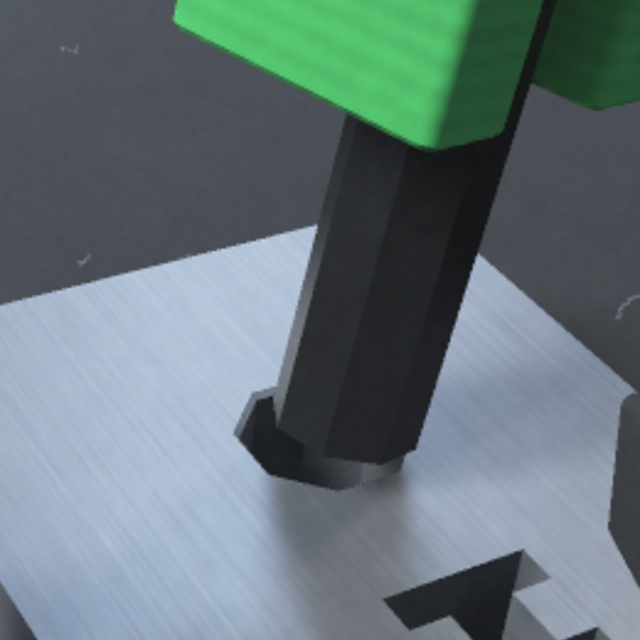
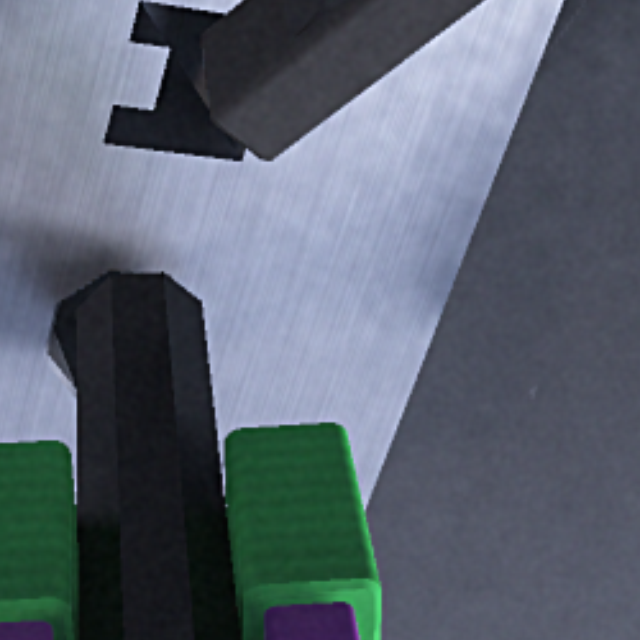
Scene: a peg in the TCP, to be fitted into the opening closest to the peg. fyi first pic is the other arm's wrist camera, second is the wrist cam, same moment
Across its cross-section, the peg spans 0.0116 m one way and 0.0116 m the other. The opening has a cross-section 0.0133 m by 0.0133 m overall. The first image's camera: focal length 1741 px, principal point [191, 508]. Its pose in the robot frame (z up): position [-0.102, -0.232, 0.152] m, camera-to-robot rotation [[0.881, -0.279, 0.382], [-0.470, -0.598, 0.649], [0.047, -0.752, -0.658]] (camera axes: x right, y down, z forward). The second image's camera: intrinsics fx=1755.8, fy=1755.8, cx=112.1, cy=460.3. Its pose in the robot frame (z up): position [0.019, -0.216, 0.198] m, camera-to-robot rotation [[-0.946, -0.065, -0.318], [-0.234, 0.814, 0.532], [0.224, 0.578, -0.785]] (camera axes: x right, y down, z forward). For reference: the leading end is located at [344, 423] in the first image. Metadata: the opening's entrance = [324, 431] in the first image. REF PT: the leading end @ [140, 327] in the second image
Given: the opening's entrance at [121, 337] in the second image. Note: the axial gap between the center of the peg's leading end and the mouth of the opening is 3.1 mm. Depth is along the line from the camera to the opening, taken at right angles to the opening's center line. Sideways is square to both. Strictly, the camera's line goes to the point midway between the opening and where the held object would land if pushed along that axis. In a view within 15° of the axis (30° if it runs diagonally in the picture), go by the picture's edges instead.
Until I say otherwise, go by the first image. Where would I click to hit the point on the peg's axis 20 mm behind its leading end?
[407, 199]

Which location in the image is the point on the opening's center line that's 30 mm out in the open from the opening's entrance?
[364, 110]

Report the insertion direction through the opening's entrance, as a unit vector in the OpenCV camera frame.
[-0.05, 0.75, 0.66]

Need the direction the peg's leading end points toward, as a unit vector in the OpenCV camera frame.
[-0.20, 0.82, 0.53]

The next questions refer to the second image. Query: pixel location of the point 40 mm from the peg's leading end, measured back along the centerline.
[158, 617]

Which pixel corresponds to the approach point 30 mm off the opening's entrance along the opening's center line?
[206, 530]

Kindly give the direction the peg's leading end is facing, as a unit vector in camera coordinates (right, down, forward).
[-0.02, -0.60, 0.80]

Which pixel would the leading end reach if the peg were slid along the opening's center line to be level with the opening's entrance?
[132, 310]

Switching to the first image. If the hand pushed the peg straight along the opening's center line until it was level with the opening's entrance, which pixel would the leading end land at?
[340, 453]

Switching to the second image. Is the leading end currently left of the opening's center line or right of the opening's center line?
Right

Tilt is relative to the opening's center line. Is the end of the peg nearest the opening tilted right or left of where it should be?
right

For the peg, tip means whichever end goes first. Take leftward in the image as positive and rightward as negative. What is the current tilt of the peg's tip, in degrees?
-11°

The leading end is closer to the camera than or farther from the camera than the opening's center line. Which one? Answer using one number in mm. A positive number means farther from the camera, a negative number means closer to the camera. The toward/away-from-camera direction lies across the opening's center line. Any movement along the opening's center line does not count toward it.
-2.3

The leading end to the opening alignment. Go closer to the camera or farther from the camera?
Farther

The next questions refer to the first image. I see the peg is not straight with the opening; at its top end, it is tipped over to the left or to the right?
It is tipped to the right.

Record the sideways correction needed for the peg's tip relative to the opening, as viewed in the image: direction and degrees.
Right, 7°

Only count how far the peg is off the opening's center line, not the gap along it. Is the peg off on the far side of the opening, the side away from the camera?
No

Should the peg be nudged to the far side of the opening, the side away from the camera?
Yes

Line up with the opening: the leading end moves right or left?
Left

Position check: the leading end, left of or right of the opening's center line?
Right
